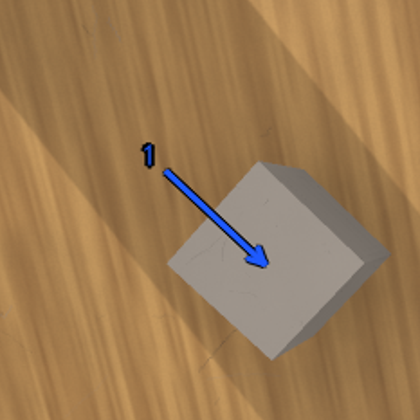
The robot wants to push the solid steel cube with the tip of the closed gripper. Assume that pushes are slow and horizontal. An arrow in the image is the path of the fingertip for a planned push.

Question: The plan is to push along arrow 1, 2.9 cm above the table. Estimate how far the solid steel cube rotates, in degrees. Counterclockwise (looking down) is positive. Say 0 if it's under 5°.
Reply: 18
